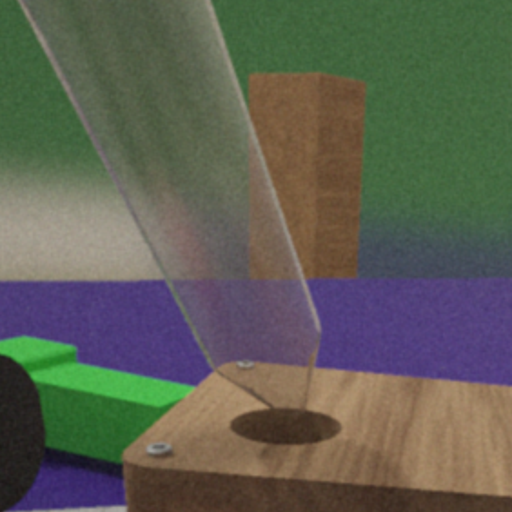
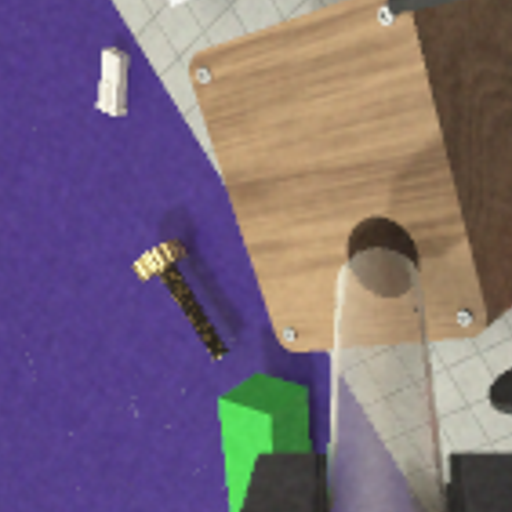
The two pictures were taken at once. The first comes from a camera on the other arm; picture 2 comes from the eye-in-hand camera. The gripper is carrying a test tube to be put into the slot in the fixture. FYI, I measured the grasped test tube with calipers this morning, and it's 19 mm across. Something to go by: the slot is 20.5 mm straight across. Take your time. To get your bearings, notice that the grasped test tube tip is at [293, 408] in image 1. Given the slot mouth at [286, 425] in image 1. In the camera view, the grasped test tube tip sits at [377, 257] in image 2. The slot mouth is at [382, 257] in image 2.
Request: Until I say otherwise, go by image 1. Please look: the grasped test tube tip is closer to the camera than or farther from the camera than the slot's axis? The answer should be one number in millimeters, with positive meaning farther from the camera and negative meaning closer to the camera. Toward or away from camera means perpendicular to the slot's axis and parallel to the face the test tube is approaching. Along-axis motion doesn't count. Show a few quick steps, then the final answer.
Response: Image 1: tip at [293, 408], slot at [286, 425]
Image 2: tip at [377, 257], slot at [382, 257]
Let g be the gap along the axis, d the offset away from image 1's camera, and s the offset to the right in image 1
s ≈ 1.1 mm
In image 1 it looks 3.0 mm out along the axis: 0.94 g + 0.34 d = 3.0
In image 2 it looks 1.0 mm out along the axis: 0.61 g + 0.79 d - 0.12 s = 1.0
Solving: g = 3.7 mm, d = -1.4 mm
Answer: -1.4
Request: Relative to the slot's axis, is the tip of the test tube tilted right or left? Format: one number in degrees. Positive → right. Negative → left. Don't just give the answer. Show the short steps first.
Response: Tip at [293, 408]
50 mm back along its center line: [185, 156]
If it were straight, that would be at [298, 113]
The difference has a component of 104.2 px left
At about 7.27 px/mm, that's 104.2 / 7.27 = 14.3 mm
Its tail end leans asin(14.3 / 50) = 17° that way, so its tip points right
Answer: 17
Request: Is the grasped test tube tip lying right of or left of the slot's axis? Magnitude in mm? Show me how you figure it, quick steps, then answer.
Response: Tip at [293, 408], slot at [286, 425]
Gap along the axis ≈ 3.8 mm
Pushed straight in, it lands at [292, 428]
Its miss has a component of 5.9 px right
Scale that way ≈ 5.54 px/mm
Offset = 5.9 / 5.54 = 1.1 mm
Answer: Right, 1.1 mm
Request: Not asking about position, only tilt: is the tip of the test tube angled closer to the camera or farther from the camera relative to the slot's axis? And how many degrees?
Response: Farther, 28°
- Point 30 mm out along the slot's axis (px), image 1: [289, 262]
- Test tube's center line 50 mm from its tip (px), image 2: [381, 360]
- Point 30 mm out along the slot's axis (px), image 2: [311, 302]
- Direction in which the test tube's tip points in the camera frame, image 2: [0.00, -0.57, 0.82]
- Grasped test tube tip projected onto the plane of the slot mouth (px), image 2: [385, 252]
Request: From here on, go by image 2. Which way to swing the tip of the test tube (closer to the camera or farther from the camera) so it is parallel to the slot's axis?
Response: Closer
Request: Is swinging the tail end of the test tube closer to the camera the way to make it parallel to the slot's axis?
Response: No
